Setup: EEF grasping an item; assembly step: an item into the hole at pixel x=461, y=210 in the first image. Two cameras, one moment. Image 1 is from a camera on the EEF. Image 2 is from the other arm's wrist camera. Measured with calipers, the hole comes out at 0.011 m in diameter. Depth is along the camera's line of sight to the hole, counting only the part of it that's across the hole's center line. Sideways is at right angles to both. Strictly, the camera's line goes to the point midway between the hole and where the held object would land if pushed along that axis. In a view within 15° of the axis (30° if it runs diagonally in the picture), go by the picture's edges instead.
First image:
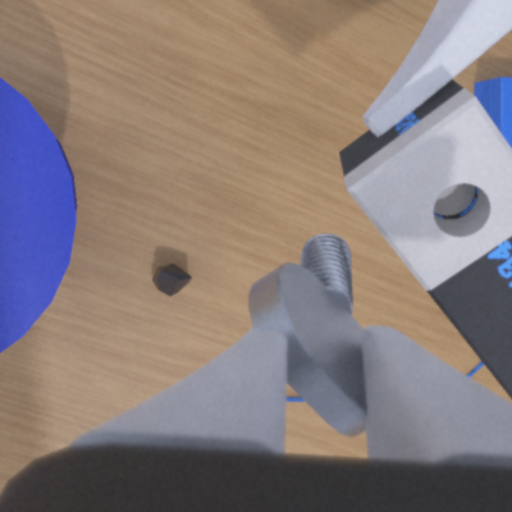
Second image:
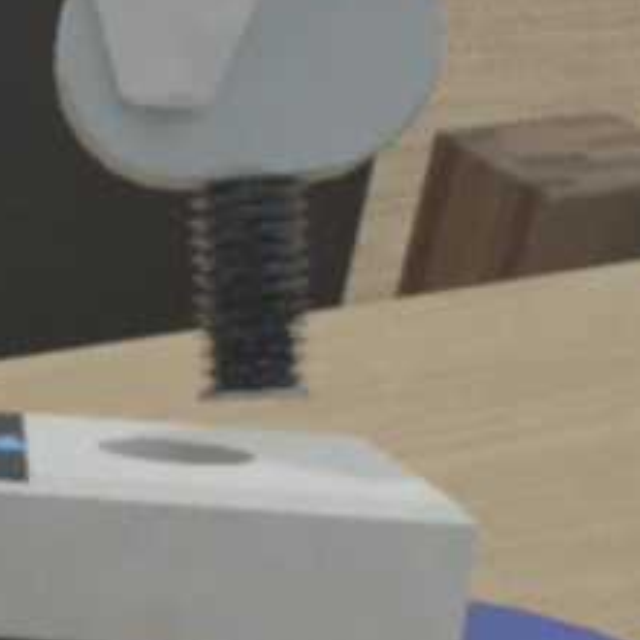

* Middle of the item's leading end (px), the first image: (326,253)
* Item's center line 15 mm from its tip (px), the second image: (249,219)
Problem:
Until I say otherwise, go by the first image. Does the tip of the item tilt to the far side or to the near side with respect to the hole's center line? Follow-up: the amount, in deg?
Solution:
9° to the near side
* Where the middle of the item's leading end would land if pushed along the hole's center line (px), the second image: (252,410)
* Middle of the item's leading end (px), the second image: (254,399)
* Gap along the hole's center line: 1 mm
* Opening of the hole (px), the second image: (175,451)
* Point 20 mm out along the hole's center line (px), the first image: (487,248)
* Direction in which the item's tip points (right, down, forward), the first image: [0.06, -0.50, 0.86]
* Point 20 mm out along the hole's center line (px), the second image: (204,156)
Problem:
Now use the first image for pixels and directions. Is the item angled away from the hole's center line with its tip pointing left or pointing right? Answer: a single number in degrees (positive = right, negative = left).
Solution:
6
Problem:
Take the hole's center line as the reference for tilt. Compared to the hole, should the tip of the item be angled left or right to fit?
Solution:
Left.
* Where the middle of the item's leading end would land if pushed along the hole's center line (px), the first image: (326,251)
